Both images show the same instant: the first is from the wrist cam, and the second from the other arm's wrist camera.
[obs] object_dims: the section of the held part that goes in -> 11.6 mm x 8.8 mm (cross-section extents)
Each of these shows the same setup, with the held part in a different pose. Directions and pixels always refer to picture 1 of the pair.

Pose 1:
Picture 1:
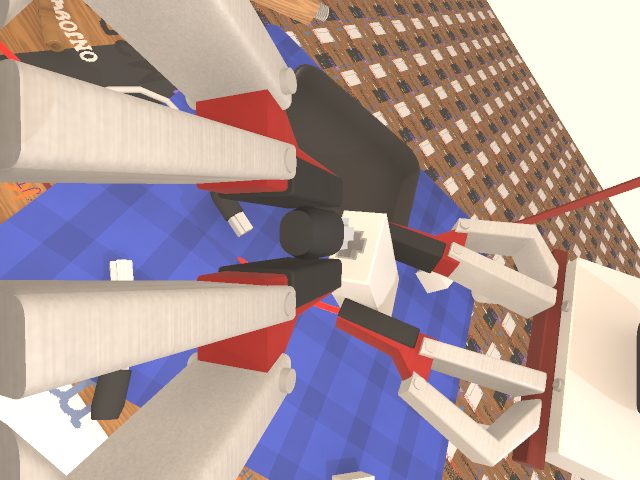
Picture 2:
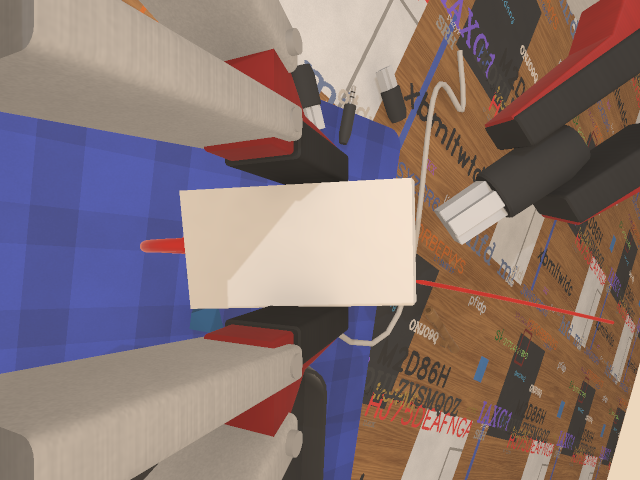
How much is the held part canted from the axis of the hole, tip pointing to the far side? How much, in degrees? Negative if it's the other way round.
30
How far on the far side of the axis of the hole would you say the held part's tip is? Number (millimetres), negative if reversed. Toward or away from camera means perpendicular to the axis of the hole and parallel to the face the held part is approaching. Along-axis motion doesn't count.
-1
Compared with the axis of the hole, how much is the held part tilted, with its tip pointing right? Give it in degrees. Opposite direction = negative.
16
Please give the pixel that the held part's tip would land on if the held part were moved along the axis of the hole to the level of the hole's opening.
[346, 248]

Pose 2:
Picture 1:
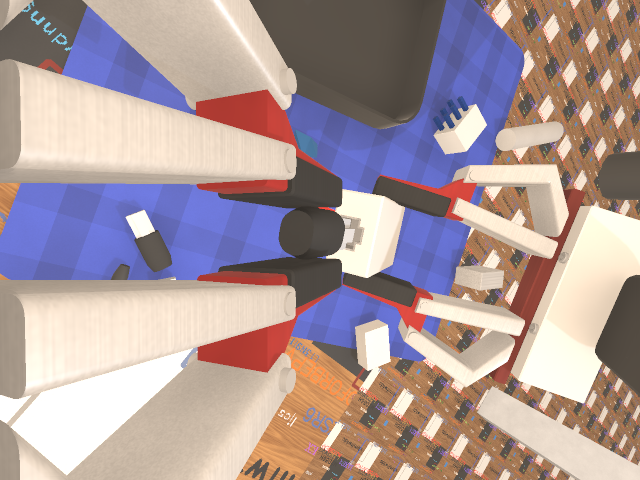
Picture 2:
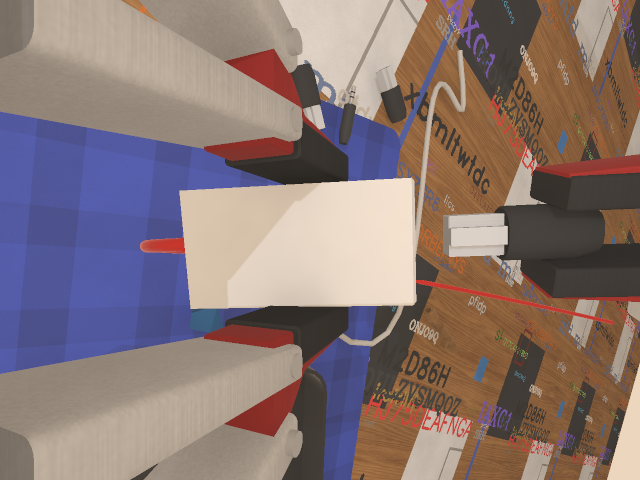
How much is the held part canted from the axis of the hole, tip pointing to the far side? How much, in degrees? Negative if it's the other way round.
0
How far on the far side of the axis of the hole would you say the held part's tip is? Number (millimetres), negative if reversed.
0
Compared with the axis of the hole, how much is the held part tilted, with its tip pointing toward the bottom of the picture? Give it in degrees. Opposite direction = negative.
0
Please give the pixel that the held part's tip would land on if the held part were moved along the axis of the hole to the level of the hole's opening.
[348, 232]

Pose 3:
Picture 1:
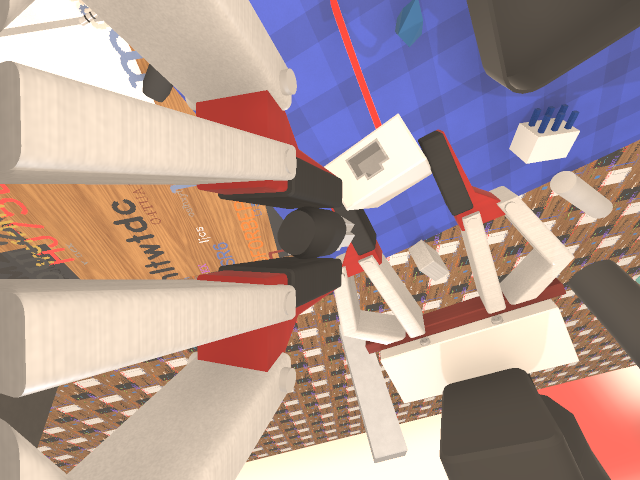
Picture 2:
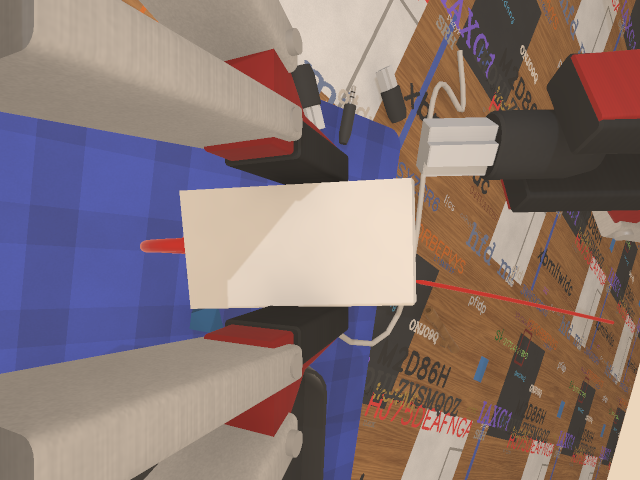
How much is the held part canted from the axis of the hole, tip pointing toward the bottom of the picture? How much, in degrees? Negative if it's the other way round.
5
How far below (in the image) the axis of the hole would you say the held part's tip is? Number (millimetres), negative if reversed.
27
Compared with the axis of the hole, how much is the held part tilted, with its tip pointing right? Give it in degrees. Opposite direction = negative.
1
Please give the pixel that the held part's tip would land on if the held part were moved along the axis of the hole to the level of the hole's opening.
[340, 232]

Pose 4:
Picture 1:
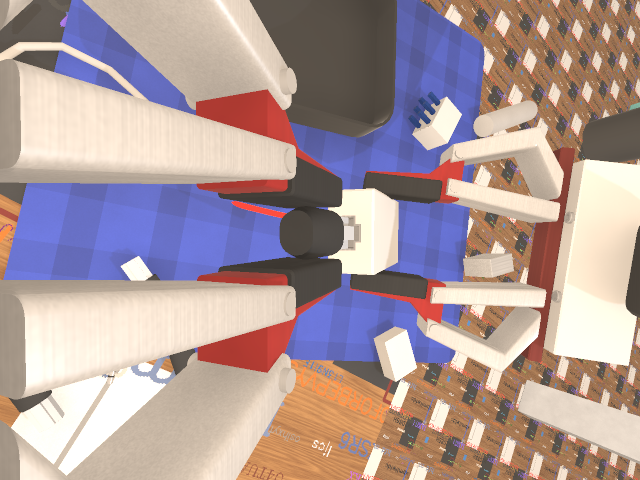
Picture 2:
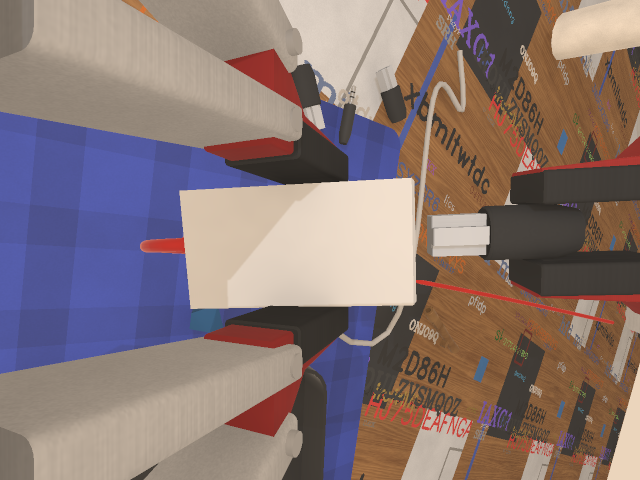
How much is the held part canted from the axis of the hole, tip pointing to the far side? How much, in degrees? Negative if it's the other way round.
0
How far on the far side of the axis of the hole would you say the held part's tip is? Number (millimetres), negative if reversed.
0
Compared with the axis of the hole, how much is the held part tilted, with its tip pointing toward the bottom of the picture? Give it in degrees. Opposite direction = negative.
0
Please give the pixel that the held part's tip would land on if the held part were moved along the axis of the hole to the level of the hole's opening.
[344, 233]
